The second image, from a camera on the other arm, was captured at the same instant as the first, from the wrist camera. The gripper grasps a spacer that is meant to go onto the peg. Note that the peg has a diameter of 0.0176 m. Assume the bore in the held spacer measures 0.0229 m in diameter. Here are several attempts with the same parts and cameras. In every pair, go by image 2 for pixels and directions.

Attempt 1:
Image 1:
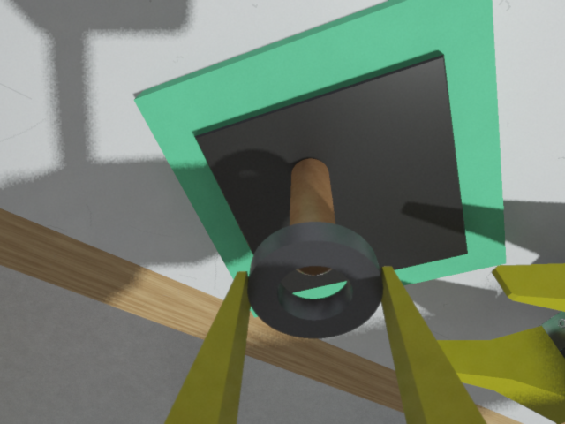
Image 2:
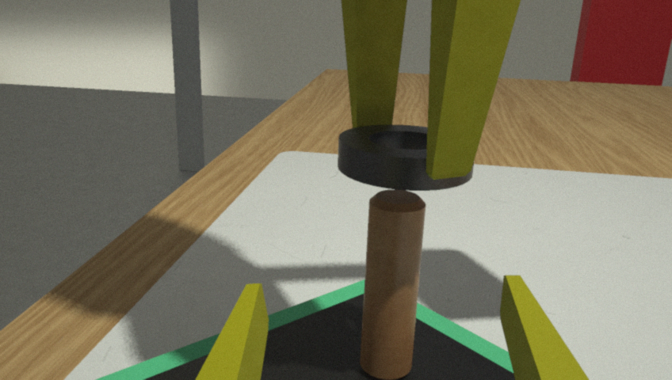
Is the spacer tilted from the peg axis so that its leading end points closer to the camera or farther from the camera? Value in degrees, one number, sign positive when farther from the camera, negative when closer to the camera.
0
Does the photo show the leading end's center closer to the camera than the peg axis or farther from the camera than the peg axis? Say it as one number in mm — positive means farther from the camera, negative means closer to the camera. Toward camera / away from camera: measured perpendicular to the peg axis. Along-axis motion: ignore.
1.3
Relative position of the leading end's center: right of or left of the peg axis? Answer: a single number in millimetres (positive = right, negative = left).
1.4
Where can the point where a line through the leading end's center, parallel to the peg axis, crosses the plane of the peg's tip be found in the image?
(402,195)

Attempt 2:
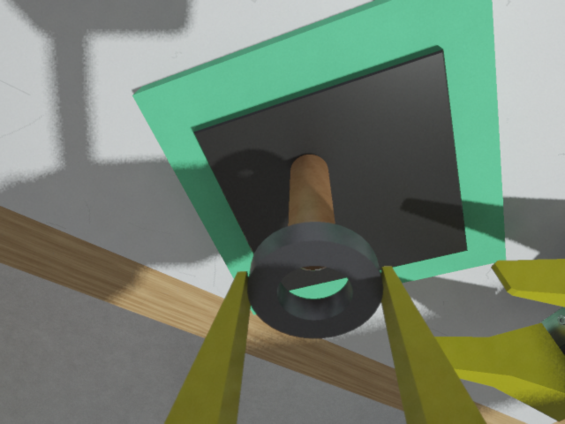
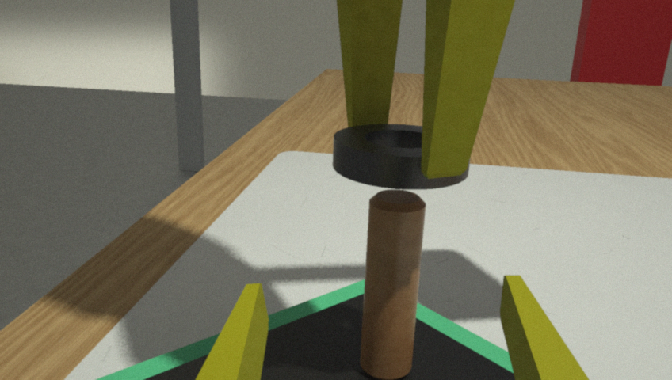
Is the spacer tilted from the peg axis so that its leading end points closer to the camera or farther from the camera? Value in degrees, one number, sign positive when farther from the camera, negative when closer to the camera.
0
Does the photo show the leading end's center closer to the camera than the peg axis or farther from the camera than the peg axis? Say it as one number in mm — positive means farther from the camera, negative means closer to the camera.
0.0
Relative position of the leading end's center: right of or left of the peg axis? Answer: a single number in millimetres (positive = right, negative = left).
0.0
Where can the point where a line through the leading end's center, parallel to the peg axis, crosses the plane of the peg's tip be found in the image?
(397,196)
